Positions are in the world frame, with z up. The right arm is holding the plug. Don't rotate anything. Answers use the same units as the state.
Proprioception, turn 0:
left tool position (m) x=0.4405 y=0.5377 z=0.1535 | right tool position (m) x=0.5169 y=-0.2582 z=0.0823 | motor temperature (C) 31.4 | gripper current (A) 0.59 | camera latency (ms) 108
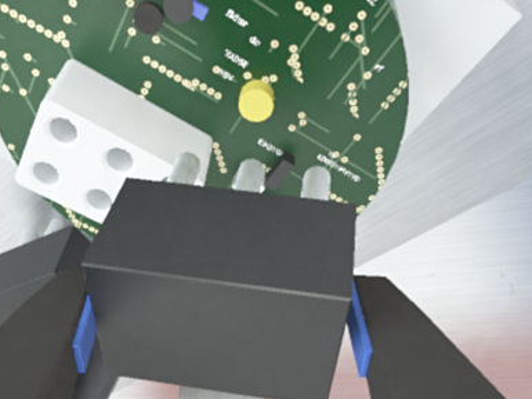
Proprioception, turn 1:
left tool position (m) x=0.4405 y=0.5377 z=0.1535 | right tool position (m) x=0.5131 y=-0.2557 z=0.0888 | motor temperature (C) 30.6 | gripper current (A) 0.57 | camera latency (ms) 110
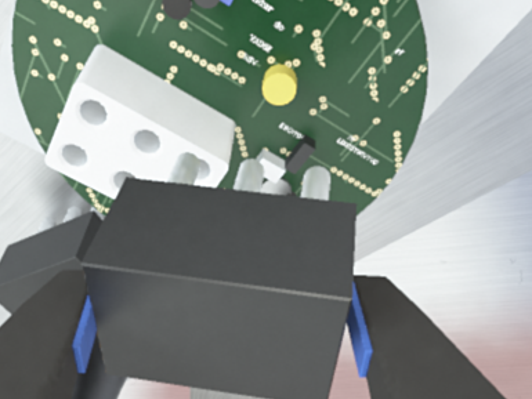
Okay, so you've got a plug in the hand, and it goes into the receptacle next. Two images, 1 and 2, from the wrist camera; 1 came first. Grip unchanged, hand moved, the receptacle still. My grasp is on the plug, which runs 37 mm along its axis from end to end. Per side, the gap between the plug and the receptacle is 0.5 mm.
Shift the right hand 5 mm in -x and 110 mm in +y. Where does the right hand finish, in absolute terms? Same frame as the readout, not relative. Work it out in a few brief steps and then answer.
Now at x=0.5131 y=-0.2557 z=0.0888
Move by x=-0.0050 y=0.1100 z=0.0000
x: 0.5131 - 0.0050 = 0.5081
y: -0.2557 + 0.1100 = -0.1457
z: 0.0888 + 0.0000 = 0.0888
Answer: x=0.5081 y=-0.1457 z=0.0888
